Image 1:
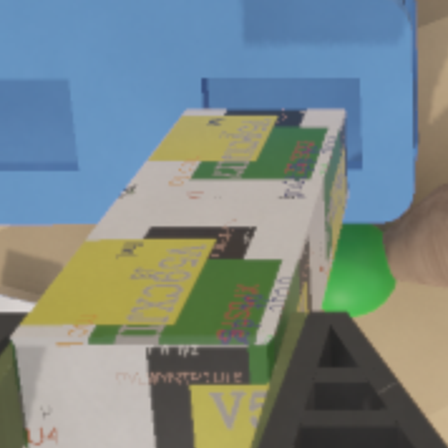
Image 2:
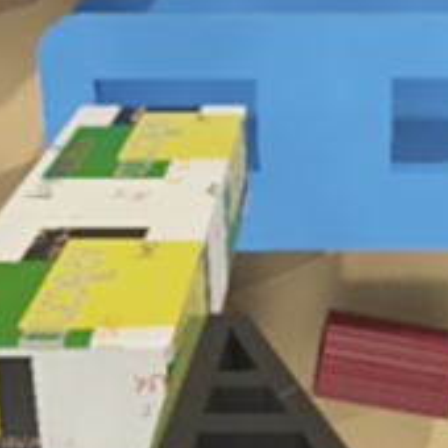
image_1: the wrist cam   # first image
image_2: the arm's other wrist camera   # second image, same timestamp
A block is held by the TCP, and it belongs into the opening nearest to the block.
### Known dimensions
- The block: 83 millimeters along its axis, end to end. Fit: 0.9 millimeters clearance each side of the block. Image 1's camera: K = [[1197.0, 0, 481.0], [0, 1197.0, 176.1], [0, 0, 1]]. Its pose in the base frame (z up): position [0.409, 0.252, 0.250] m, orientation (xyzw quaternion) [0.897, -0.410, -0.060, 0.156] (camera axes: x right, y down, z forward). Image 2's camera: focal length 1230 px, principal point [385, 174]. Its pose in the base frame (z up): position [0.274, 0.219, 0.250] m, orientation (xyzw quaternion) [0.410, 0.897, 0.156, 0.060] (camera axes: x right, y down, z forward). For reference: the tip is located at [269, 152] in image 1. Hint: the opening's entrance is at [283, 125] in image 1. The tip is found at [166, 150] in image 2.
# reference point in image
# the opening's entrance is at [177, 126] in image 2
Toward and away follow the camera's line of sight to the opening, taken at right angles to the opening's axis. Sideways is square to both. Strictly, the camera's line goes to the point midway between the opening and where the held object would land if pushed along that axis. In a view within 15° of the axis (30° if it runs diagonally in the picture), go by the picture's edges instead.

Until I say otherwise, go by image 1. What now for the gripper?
It's lined up and straight, so slide it straight in.
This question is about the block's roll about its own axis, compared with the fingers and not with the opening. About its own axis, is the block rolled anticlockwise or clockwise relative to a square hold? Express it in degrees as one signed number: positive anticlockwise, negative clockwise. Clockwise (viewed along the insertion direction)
0
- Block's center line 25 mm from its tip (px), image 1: [243, 205]
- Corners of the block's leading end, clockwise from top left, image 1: [191, 112], [341, 111], [344, 192], [197, 192]
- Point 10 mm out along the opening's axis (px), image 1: [274, 141]
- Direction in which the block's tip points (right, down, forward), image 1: [-0.02, -0.33, 0.94]
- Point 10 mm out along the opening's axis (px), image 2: [169, 144]
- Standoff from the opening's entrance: 14.7 mm
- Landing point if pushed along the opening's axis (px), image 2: [179, 124]
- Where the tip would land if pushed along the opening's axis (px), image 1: [281, 127]
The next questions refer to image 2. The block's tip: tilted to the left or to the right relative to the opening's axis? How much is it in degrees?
0 degrees
